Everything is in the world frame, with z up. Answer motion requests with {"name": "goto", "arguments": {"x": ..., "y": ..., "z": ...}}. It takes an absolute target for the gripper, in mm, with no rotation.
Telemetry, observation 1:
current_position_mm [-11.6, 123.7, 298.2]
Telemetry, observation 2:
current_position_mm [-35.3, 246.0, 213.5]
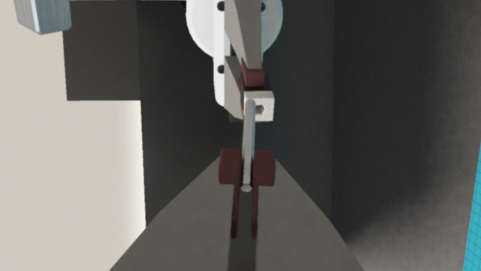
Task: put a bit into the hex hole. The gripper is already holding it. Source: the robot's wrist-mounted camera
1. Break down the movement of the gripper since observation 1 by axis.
[-23.7, 122.3, -84.7]
